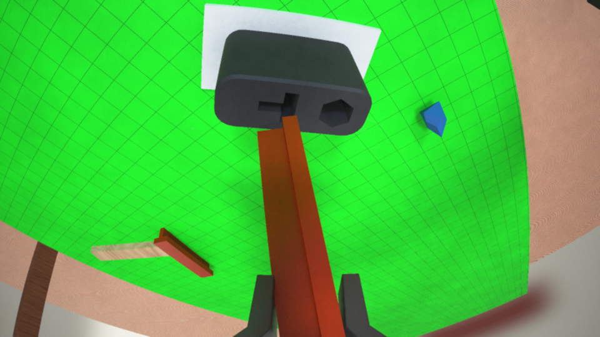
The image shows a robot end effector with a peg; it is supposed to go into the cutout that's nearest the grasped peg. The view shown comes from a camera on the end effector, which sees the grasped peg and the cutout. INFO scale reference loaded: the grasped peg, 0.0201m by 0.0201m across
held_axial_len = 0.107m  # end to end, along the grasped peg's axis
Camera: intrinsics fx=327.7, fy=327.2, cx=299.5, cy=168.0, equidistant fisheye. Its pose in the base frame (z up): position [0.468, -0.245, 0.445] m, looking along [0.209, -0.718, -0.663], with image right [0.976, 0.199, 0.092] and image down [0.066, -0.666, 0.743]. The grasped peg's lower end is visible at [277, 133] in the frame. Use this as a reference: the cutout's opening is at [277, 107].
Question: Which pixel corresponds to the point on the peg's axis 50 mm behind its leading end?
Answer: [290, 216]
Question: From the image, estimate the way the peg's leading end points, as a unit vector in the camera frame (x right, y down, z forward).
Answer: [-0.15, -0.74, 0.65]
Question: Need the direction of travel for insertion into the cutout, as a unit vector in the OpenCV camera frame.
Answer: [-0.09, -0.74, 0.66]
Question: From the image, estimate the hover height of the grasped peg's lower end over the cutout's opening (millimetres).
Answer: 19 mm
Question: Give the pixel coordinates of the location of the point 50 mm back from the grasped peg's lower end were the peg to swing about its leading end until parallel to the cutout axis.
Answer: [283, 216]
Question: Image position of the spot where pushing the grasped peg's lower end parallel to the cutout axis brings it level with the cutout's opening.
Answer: [276, 109]
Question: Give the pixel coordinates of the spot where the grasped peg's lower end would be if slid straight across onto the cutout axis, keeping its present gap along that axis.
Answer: [278, 130]
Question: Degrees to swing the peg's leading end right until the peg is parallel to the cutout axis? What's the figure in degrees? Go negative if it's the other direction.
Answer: 3
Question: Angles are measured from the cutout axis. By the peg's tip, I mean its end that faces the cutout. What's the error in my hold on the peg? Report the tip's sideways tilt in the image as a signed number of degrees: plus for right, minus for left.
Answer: -3°
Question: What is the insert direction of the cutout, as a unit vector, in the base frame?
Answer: [0.00, 0.00, -1.00]
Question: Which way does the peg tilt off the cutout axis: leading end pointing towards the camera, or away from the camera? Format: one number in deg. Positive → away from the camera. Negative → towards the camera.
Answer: -1
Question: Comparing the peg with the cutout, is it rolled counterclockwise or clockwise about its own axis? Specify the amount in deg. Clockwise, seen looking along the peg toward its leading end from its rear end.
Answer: Counterclockwise, 13 deg
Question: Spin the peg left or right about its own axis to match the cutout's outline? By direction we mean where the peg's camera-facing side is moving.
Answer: Right
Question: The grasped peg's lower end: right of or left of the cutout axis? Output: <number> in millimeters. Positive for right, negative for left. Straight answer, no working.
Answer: -1
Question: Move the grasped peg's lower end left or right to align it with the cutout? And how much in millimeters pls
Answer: Right, 1 mm
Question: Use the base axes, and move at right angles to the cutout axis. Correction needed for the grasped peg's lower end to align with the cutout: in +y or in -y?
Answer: +y
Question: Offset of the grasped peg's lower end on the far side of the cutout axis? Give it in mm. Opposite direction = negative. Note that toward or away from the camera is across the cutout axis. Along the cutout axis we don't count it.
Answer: 2
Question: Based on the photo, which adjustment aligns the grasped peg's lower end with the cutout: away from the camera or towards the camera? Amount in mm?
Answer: Towards, 2 mm
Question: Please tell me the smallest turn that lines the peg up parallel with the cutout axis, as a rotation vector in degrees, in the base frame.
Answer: [0, -3, 0]
